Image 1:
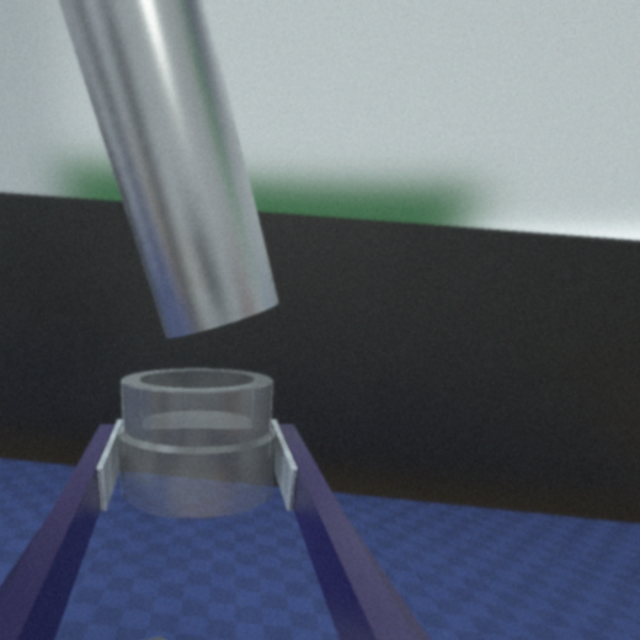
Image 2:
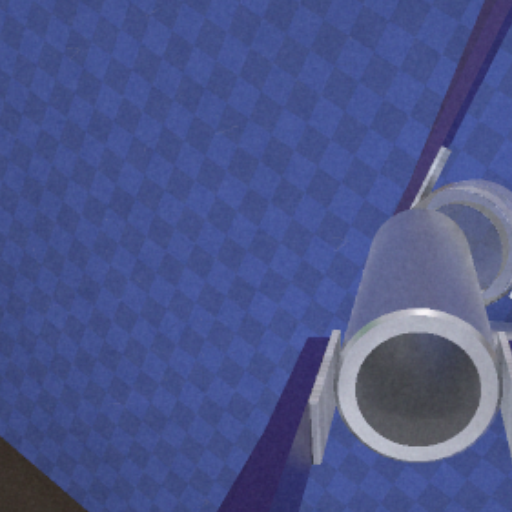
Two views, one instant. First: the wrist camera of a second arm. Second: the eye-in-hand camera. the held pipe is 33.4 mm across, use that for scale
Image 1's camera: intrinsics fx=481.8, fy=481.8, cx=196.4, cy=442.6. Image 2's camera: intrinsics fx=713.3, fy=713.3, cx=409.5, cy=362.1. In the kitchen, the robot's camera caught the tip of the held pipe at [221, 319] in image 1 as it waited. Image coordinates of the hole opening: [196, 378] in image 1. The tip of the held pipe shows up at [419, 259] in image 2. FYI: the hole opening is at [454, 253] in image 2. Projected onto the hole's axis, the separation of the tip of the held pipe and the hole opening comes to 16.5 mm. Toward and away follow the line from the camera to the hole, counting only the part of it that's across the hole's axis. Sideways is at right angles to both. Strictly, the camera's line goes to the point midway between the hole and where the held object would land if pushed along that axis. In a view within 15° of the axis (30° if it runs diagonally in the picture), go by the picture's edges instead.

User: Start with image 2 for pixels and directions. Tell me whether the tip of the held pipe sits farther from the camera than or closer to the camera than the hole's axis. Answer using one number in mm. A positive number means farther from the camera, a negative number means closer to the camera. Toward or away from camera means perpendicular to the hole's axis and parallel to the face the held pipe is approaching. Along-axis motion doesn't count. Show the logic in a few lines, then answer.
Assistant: Image 2: tip at [419, 259], hole at [454, 253]
Image 1: tip at [221, 319], hole at [196, 378]
Let g be the gap along the axis, d the offset away from image 2's camera, and s the offset downward in image 2
s ≈ -4.0 mm
In image 2 it looks 10.8 mm out along the axis: 0.28 g + 0.96 d + 0.03 s = 10.8
In image 1 it looks 16.8 mm out along the axis: 0.99 g + 0.13 d + 0.08 s = 16.8
Solving: g = 16.4 mm, d = 6.6 mm
Final answer: 6.6

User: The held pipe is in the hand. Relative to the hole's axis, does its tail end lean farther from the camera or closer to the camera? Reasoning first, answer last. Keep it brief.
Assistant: Tip at [419, 259]
50 mm back along its center line: [419, 305]
If it were straight, that would be at [366, 287]
The difference has a component of 34.1 px closer to the camera
At about 3.47 px/mm, that's 34.1 / 3.47 = 9.8 mm
Its tail end leans asin(9.8 / 50) = 11° that way, so its tip points farther from the camera
Final answer: Closer

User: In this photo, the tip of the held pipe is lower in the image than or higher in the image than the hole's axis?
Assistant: Higher

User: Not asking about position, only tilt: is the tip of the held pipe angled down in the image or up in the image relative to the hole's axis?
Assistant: Up
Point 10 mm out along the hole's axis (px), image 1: [196, 343]
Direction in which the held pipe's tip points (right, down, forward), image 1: [0.29, 0.90, 0.31]
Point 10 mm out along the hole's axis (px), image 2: [447, 257]
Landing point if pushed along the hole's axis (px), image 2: [433, 252]
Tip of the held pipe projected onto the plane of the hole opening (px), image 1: [220, 376]

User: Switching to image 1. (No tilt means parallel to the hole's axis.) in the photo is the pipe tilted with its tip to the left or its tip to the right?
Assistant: right
